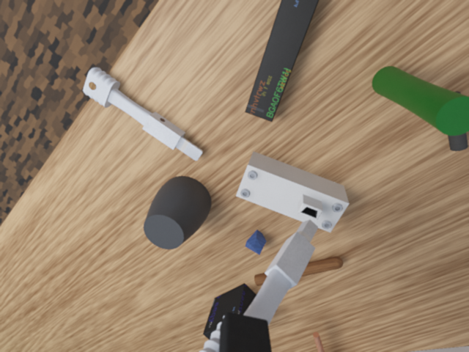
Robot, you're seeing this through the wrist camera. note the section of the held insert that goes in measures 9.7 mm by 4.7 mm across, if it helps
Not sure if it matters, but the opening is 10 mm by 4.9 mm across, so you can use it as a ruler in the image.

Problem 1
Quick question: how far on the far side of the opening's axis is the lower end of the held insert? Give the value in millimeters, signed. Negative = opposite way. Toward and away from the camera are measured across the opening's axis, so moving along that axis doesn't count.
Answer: -1.6
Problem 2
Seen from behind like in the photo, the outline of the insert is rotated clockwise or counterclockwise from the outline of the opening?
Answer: clockwise
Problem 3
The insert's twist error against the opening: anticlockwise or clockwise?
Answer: The twist error is clockwise.
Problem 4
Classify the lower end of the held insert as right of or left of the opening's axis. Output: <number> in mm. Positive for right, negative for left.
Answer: 0.5
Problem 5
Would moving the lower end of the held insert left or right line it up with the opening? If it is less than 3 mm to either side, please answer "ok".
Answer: ok
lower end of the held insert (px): (311, 224)
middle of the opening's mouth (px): (310, 212)
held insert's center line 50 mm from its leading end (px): (276, 285)
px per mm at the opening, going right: 1.6
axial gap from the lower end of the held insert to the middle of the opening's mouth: 15.8 mm
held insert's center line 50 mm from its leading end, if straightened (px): (316, 293)
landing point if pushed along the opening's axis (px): (310, 209)
